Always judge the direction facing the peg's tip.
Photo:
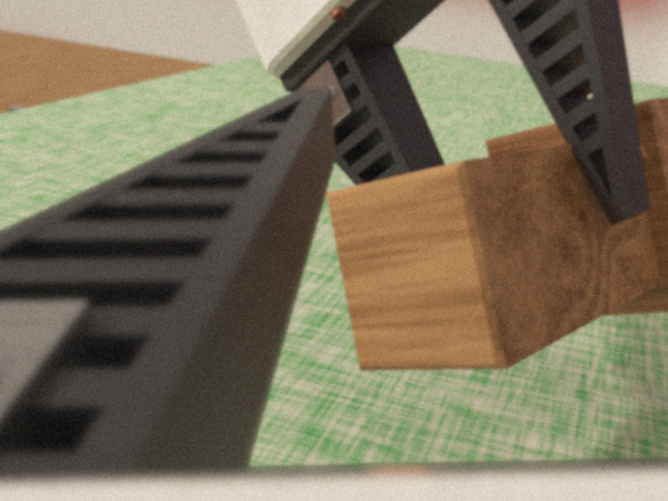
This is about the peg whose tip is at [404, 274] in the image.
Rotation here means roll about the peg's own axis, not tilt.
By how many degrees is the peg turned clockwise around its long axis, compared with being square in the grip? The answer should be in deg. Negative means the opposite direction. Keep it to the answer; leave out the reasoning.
+17
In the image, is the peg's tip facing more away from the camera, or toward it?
toward
